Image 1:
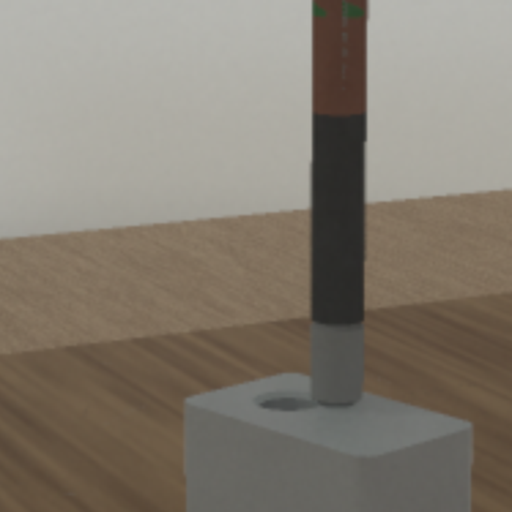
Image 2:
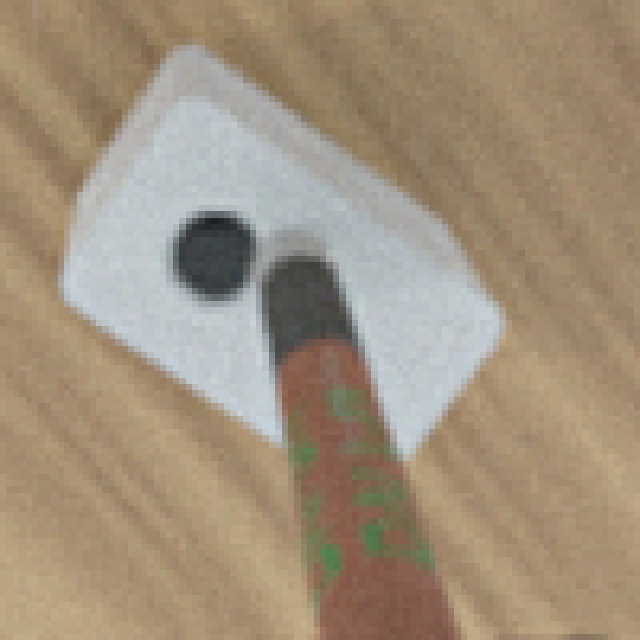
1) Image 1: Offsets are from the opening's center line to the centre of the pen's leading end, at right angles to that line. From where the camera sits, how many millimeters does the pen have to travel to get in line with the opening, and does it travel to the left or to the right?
7 mm, to the left
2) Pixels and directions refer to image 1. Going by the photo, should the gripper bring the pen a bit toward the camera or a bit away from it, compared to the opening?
A bit away from the camera, 2 mm.
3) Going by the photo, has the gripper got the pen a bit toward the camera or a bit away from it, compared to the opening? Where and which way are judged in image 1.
A bit toward the camera, 2 mm.
